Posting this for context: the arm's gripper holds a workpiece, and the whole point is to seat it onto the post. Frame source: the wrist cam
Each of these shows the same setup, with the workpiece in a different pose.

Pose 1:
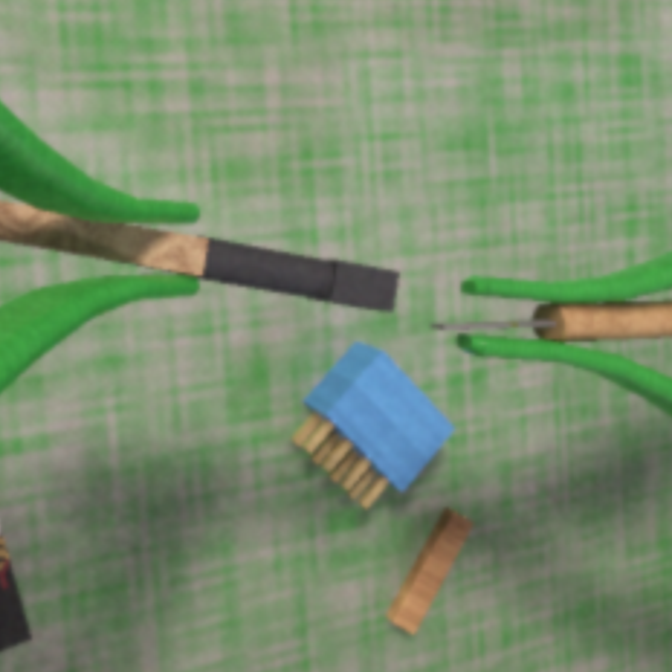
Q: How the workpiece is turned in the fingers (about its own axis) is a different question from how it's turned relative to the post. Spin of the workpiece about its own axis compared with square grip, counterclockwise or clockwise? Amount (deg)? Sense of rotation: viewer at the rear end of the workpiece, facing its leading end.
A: 0.0 degrees

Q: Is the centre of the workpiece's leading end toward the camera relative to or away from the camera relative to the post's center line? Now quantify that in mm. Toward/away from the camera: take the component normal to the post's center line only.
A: Away, 5.5 mm

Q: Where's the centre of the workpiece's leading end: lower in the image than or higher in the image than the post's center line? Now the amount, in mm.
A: Higher, 6.7 mm

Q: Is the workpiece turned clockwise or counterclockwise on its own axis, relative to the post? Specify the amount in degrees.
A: 0.0 degrees

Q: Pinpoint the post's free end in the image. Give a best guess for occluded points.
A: x=437, y=326

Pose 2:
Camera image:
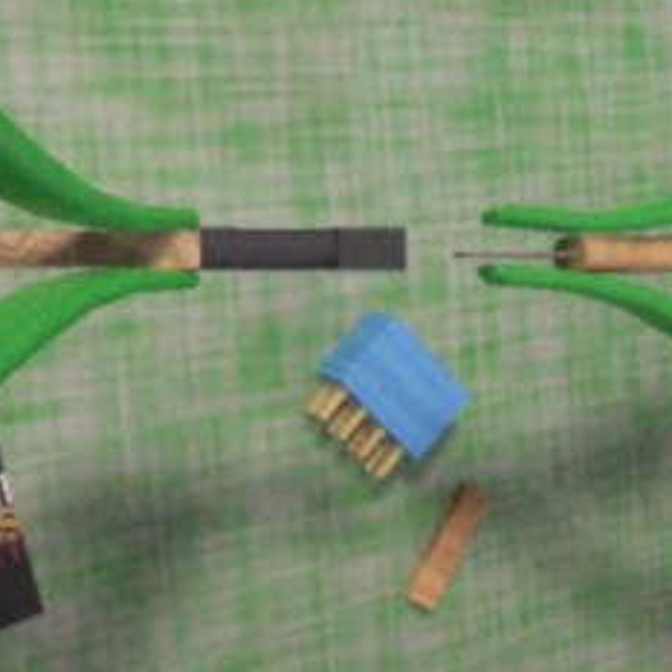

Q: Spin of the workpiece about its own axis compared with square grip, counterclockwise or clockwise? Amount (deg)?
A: 0.0 degrees

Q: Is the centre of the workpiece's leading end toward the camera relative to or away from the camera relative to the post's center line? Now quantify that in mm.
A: Away, 4.0 mm

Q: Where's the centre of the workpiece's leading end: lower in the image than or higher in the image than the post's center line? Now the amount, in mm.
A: Higher, 0.9 mm

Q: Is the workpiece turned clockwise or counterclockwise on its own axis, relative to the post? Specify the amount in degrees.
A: Clockwise, 2.3 degrees

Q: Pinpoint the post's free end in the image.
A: x=460, y=254

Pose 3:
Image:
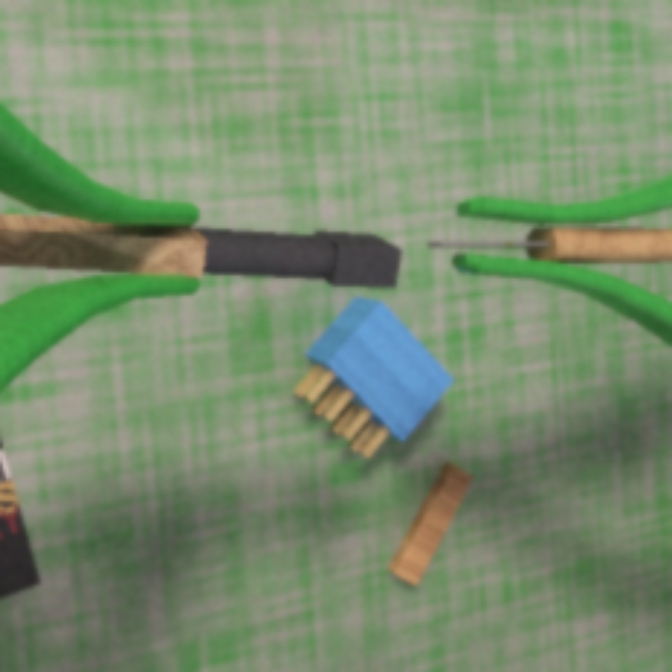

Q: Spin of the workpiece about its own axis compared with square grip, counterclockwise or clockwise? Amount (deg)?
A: Clockwise, 14.7 degrees

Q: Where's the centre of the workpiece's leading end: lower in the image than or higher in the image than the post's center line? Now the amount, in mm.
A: Lower, 3.0 mm

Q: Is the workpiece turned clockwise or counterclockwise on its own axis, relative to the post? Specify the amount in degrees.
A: Clockwise, 16.1 degrees

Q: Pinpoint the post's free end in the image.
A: x=433, y=244
